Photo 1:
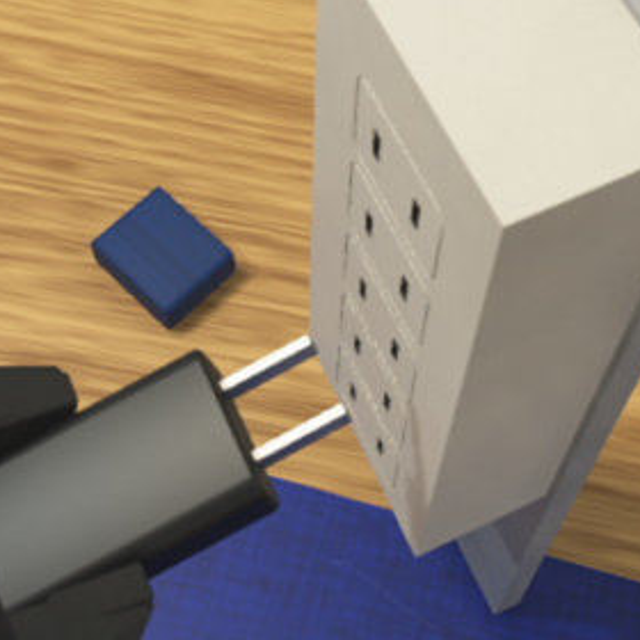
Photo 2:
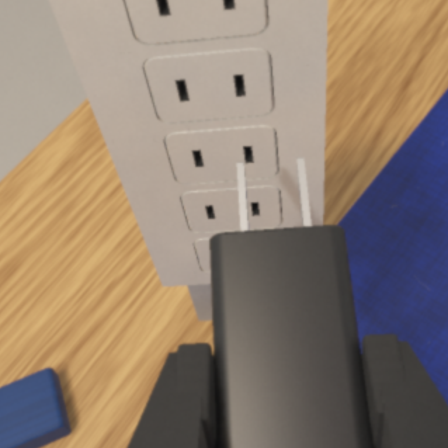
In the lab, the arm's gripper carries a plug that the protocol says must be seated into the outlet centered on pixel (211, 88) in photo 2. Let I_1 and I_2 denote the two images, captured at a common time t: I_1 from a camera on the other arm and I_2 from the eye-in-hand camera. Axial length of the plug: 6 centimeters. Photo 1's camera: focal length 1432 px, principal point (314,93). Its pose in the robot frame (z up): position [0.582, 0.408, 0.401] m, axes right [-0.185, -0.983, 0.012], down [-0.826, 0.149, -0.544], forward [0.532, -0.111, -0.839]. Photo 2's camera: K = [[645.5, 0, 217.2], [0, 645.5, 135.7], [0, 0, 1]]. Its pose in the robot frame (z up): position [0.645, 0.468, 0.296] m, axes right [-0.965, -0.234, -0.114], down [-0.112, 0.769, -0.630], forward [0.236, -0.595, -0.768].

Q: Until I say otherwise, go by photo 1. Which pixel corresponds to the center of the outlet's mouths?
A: (386,255)
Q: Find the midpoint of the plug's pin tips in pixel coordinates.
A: (331,377)
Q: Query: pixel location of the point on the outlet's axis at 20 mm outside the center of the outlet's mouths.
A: (273,303)
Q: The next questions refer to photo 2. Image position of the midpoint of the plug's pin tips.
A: (270,164)
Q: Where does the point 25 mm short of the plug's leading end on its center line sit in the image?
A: (280,280)
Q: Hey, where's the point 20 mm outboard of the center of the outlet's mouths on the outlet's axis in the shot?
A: (211,160)
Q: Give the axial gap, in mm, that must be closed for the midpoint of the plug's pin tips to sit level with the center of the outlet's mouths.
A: 15.1 mm
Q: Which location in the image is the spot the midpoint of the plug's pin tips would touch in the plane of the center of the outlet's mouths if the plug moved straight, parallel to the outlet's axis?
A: (266,112)
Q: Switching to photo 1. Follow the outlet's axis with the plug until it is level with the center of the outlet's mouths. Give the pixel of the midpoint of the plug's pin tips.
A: (415,340)
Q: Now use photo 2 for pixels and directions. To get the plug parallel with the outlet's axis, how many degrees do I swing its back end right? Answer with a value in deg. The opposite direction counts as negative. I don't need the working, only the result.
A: -1
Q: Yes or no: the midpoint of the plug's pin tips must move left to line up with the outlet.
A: yes
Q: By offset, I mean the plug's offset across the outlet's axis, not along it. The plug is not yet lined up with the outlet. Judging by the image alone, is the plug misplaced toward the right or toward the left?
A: Toward the right
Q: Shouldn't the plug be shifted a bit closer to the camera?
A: Yes
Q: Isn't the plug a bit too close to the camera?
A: No
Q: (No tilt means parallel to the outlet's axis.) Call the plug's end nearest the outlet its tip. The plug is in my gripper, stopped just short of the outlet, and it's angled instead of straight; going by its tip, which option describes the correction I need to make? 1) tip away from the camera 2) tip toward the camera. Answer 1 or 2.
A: 1
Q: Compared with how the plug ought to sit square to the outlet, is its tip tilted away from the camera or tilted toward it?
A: Toward it
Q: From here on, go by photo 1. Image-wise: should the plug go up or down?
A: Up
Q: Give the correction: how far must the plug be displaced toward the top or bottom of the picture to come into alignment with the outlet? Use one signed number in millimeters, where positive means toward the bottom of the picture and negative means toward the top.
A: -14.4 mm
